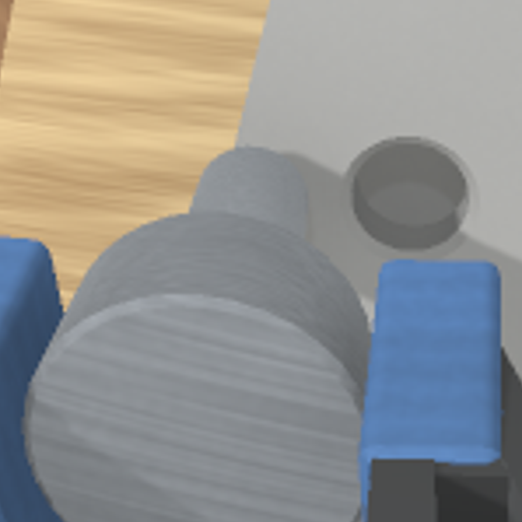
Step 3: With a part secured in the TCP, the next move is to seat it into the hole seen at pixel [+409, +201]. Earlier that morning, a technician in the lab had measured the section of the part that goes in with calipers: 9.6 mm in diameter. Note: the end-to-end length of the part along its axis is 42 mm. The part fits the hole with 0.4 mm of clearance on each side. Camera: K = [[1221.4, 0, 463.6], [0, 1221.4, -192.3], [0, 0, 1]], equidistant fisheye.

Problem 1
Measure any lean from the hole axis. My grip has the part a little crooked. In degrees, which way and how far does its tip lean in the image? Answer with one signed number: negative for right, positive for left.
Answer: 5.2°
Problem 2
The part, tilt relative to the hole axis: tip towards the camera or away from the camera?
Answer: Away
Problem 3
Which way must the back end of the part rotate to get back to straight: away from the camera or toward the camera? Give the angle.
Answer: Away from the camera, 3.3°
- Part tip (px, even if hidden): [252, 196]
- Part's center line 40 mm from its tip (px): [201, 435]
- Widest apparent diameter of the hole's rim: 119 px
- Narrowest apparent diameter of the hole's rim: 108 px
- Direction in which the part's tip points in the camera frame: [-0.09, -0.03, 1.00]
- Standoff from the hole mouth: 2.5 mm
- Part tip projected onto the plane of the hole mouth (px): [257, 186]
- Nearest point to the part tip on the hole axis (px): [407, 212]
